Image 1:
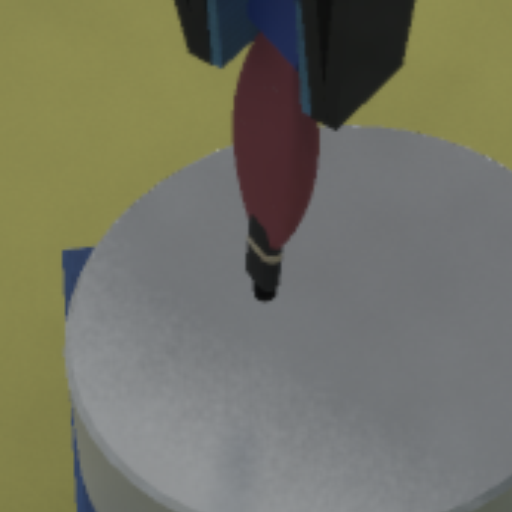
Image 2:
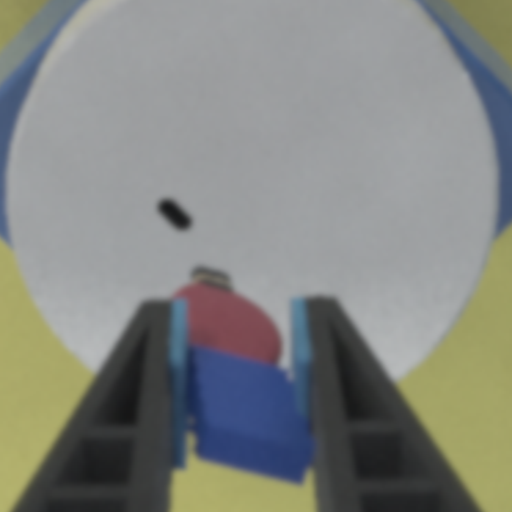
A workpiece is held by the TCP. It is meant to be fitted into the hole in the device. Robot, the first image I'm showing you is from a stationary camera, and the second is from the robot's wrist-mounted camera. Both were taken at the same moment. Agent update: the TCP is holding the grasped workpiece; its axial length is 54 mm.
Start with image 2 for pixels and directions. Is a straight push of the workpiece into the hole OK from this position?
No. Swing the workpiece's back end 4° to the left and 5° away from the viewer, pivoting on its tip. Turn it 28° clockwise, as seen from its back end. Move the workpiece 0.43 cm to the left and 0.43 cm toward the viewer. Then guide it straight in.
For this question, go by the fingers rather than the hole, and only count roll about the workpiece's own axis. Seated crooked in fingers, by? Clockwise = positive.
+18°
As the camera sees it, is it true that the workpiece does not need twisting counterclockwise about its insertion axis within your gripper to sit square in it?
No
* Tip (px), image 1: (262, 276)
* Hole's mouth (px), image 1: (264, 284)
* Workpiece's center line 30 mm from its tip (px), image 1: (282, 59)
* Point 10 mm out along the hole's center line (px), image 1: (259, 218)
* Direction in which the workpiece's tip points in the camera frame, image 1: [-0.14, 0.77, 0.62]
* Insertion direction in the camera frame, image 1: [-0.03, 0.76, 0.65]
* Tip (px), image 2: (210, 277)
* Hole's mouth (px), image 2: (174, 214)
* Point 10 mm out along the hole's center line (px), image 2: (172, 243)
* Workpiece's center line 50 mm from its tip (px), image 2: (252, 438)
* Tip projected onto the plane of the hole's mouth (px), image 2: (211, 252)
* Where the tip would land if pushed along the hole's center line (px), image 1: (266, 329)
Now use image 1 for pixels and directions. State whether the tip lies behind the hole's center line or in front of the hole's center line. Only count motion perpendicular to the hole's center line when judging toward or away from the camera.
In front
